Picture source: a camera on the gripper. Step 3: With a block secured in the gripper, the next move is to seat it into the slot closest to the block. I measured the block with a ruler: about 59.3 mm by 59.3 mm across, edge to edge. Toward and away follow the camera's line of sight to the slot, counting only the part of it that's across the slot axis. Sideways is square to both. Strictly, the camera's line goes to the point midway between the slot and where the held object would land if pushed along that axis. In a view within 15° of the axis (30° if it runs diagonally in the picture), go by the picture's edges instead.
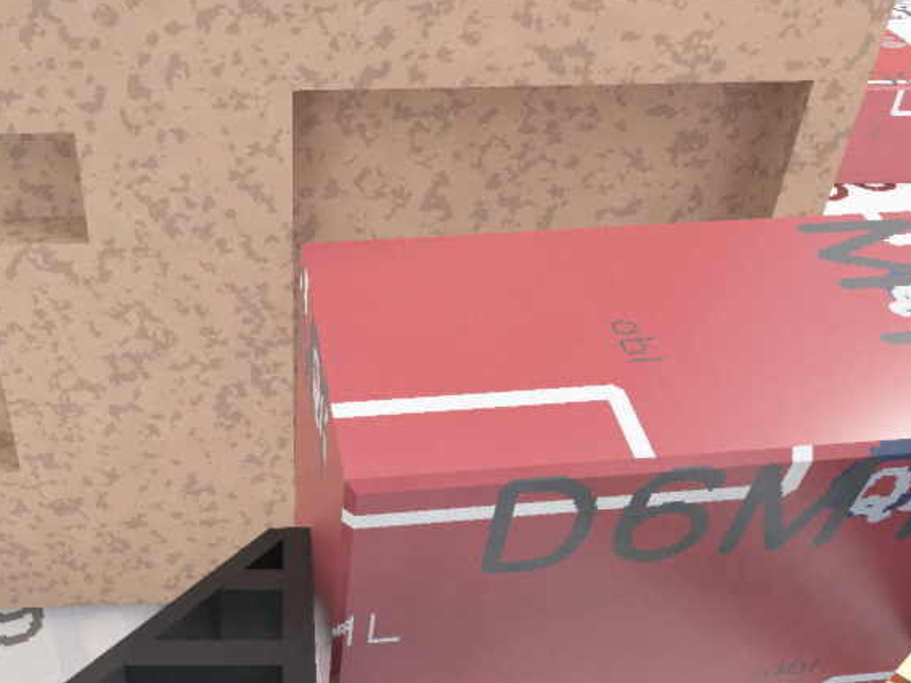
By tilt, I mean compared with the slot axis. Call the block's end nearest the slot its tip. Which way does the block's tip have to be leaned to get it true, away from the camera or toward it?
Away
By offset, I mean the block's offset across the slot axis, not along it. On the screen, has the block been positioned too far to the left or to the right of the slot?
It has been positioned too far to the left.
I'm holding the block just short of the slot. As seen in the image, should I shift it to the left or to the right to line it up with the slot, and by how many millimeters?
To the right, 2.3 mm
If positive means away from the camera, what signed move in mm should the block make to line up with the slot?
+1.5 mm
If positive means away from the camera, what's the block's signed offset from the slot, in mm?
-1.5 mm
